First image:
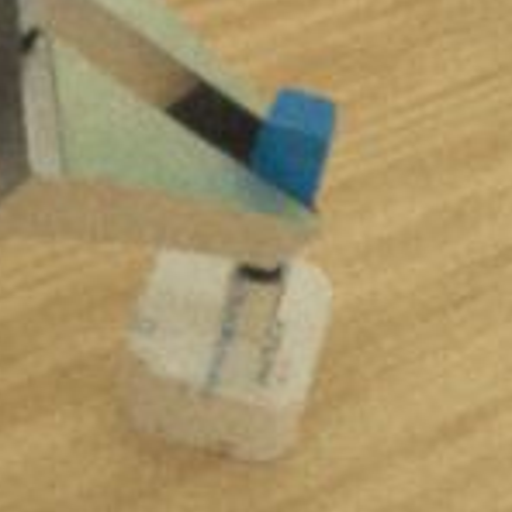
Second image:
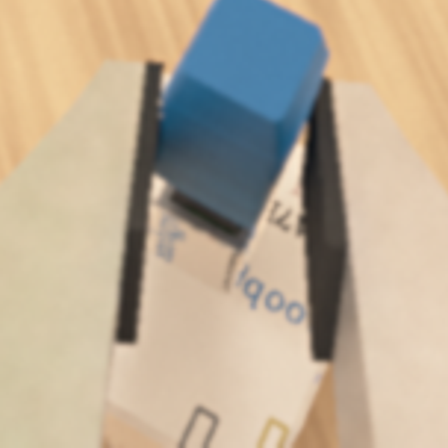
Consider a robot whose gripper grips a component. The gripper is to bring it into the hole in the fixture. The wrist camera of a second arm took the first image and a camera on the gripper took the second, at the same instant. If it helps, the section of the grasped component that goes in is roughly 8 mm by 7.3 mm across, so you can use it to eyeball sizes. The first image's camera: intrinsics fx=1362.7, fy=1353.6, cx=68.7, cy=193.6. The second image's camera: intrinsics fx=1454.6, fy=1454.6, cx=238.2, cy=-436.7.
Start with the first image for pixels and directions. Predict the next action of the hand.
It's lined up and straight, so push it straight in.
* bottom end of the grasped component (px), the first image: [263, 263]
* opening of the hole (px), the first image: [262, 264]
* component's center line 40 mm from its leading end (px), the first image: [302, 113]
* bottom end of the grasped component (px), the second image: [218, 185]
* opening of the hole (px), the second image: [218, 186]
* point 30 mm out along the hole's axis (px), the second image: [241, 91]
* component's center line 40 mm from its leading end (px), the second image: [253, 51]
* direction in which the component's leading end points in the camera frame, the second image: [-0.09, 0.64, 0.76]
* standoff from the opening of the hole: 0 mm
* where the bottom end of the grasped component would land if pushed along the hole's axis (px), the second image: [218, 186]
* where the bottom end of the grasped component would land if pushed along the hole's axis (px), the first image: [263, 263]
